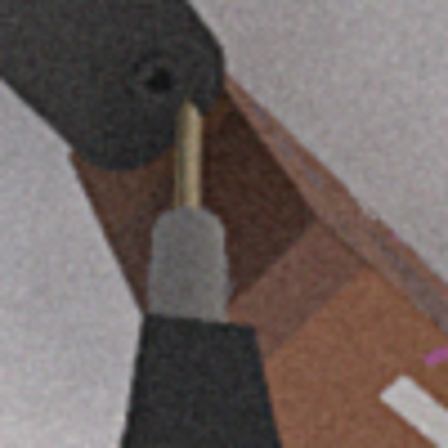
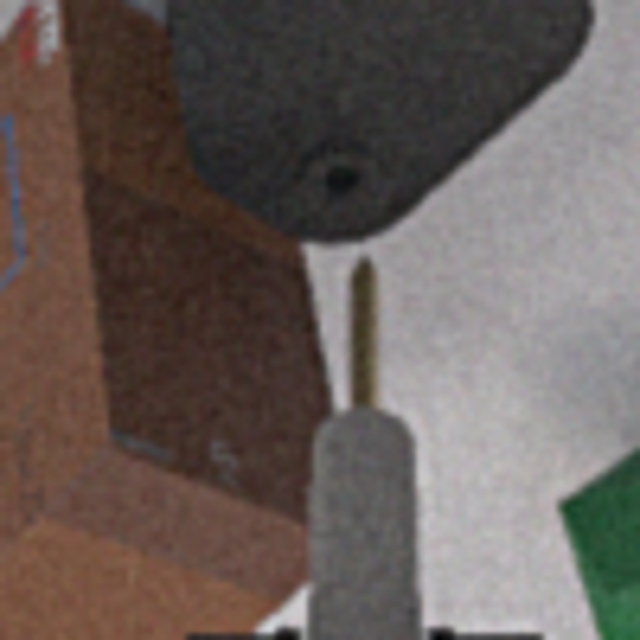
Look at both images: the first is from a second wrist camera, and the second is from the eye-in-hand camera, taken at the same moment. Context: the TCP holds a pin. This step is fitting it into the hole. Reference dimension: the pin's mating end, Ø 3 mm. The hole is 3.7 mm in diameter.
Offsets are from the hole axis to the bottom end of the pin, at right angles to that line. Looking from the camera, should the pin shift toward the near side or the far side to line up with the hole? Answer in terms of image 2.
Near side

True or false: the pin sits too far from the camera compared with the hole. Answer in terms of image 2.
True

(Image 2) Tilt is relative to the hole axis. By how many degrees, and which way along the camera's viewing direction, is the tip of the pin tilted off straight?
15° away from the camera

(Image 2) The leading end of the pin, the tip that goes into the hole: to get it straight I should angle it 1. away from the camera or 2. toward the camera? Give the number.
2

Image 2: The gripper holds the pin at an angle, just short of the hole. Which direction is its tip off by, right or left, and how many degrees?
Right, 6 degrees

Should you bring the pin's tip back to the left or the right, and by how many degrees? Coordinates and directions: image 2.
The left, 6°

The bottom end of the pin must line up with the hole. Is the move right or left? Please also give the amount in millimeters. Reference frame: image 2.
1 mm left
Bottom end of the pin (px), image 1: [187, 100]
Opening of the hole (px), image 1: [162, 84]
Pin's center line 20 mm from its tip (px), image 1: [187, 182]
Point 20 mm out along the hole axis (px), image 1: [199, 143]
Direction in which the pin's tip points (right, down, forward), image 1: [0.00, -0.69, 0.73]
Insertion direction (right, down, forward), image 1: [-0.26, -0.58, 0.78]
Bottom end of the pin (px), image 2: [364, 255]
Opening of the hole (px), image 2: [340, 185]
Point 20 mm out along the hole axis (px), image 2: [372, 334]
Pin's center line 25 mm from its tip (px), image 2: [364, 404]
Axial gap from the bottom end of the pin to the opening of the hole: 9 mm
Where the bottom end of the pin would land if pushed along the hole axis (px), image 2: [351, 193]
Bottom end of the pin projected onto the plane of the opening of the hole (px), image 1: [171, 76]

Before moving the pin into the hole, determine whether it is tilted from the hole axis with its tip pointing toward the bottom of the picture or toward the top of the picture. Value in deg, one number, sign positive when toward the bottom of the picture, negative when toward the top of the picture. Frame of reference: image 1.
-7

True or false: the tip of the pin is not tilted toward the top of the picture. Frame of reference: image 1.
False

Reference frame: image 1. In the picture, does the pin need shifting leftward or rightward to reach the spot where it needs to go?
It needs shifting leftward.

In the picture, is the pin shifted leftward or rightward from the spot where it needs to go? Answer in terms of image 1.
It's shifted rightward.
